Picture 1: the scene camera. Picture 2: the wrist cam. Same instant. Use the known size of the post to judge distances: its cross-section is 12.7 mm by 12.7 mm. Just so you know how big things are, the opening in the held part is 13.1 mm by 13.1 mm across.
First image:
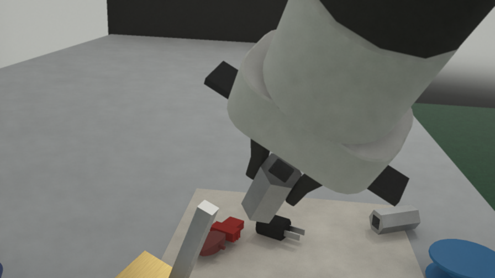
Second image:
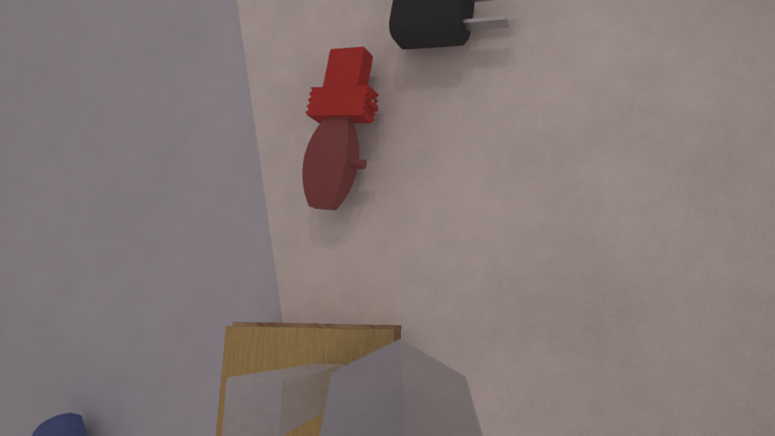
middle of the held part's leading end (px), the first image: [259, 207]
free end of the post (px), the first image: [208, 207]
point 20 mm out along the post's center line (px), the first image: [217, 185]
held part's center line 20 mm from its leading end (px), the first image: [268, 192]
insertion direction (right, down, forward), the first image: [-0.36, 0.83, 0.42]
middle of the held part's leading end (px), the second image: [397, 408]
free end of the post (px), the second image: [252, 408]
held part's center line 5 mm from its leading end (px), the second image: [397, 425]
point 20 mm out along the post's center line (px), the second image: [215, 420]
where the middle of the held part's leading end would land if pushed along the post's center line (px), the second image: [404, 397]
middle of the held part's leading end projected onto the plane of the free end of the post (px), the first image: [249, 228]
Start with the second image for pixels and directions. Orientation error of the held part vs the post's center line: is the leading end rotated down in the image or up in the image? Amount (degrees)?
26° up
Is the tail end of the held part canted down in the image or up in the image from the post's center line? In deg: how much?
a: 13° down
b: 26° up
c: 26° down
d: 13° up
c
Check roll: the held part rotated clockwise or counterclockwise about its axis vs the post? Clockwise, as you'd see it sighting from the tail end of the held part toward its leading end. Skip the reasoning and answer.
clockwise
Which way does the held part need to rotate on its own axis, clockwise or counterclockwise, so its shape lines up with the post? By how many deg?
2° counterclockwise
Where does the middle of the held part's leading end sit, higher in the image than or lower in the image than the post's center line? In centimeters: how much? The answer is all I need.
0.2 cm higher
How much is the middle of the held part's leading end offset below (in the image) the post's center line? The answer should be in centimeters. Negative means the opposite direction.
-0.2
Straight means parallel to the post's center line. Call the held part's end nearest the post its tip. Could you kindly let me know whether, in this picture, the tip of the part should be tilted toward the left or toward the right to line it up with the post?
The tip should be tilted toward the right.
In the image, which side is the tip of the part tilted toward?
Left
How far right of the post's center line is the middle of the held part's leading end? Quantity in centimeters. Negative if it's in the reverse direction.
3.3
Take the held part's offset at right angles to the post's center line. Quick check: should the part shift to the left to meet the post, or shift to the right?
It should shift to the left.
